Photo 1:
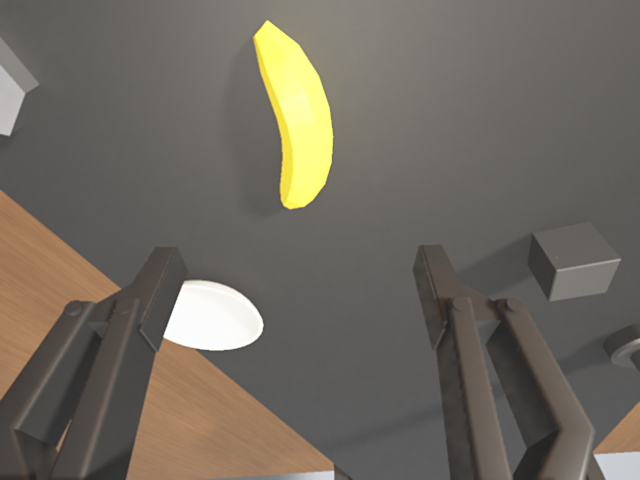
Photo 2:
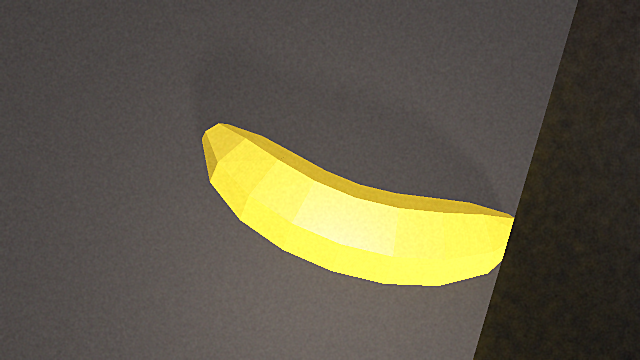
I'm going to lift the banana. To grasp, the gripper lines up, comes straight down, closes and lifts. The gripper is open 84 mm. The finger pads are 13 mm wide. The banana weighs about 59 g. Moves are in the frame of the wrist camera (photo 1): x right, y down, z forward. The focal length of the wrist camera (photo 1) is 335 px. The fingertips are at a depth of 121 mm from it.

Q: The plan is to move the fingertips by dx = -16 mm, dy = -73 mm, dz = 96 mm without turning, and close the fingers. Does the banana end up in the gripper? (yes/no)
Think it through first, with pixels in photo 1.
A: Open fingertips: (218, 138) and (347, 136)
Their height above the table: 11 mm
Way in: clear.
The fingers overlap it by 17 mm from their tips.
Width at the pads: 32 mm
Once gripped, the pads press on it head-on.
Weight: about 59 g
Center of mass: (299, 137), 5 mm horizontally from the middle of where it's gripped
The pads can hold that.
Answer: yes
